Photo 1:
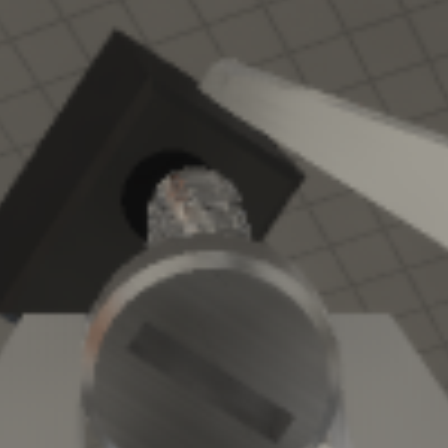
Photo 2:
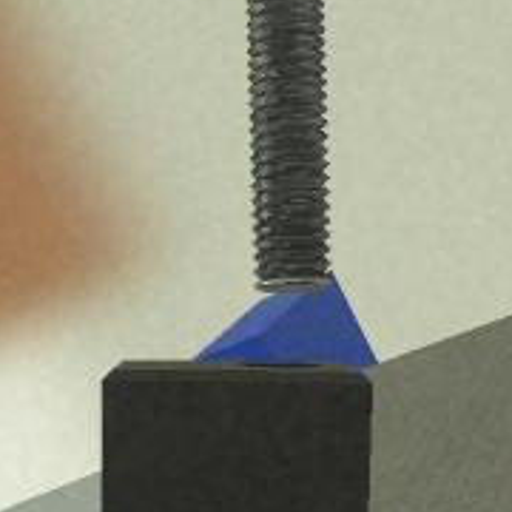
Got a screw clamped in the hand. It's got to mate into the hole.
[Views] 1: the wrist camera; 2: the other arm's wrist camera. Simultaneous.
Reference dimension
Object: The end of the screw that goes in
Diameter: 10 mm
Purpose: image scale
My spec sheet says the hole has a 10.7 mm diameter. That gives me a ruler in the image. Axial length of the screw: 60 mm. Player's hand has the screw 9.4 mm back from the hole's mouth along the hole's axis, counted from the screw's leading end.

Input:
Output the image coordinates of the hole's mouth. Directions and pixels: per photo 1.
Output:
[170, 198]
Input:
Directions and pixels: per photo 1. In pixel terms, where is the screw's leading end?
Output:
[195, 212]
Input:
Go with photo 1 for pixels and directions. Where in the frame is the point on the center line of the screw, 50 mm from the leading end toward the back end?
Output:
[207, 343]
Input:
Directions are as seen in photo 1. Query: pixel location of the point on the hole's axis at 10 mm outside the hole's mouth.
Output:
[183, 219]
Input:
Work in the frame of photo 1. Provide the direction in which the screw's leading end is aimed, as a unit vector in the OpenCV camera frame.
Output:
[-0.08, -0.23, 0.97]
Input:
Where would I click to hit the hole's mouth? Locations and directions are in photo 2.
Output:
[280, 364]
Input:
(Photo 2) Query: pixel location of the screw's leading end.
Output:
[293, 288]
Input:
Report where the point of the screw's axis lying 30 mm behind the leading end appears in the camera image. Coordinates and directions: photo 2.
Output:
[286, 55]
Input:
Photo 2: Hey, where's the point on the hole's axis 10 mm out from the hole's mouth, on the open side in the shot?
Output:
[282, 284]
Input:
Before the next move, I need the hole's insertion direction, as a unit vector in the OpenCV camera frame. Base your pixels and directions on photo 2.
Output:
[-0.03, 0.98, 0.21]
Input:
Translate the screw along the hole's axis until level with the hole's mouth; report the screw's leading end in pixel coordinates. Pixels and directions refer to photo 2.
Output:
[291, 365]
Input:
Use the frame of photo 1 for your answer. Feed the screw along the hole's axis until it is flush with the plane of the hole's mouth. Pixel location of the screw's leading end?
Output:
[183, 192]
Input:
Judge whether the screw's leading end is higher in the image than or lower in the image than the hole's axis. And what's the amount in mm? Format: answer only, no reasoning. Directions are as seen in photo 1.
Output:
Higher, 1 mm
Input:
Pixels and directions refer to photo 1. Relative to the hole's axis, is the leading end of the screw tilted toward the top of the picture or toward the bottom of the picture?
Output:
Down
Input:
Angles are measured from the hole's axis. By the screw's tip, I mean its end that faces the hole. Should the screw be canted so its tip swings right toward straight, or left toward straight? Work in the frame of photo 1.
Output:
Left
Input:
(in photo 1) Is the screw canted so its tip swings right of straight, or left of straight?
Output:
Right
